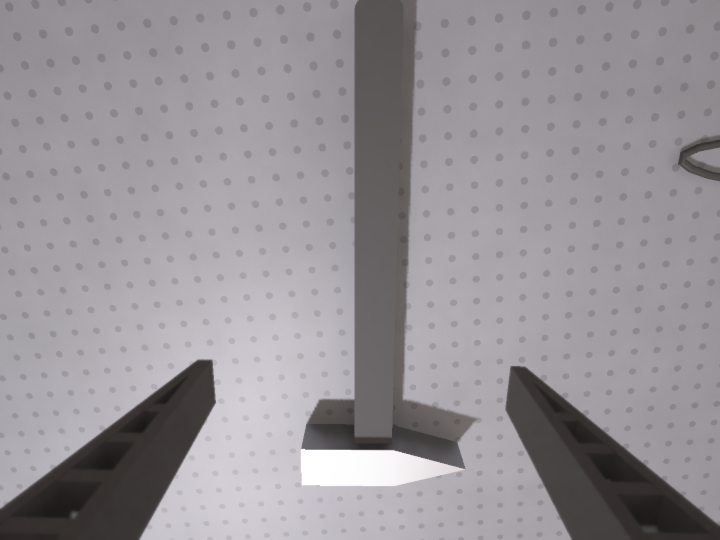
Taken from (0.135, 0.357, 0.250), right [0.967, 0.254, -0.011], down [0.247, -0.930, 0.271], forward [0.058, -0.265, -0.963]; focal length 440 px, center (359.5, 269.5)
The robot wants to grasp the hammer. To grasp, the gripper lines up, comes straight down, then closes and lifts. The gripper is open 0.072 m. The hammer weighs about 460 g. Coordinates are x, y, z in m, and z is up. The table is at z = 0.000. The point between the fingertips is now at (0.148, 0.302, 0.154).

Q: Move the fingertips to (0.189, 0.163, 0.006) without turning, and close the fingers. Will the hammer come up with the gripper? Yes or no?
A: No

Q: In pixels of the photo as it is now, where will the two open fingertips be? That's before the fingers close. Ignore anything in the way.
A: (313, 462) and (423, 465)

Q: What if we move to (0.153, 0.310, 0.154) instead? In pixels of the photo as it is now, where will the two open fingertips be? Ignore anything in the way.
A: (238, 355) and (537, 362)

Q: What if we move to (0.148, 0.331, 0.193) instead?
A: (156, 349) and (665, 360)

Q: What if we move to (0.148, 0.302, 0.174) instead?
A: (181, 432) and (539, 441)

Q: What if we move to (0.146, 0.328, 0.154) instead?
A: (223, 280) and (538, 286)
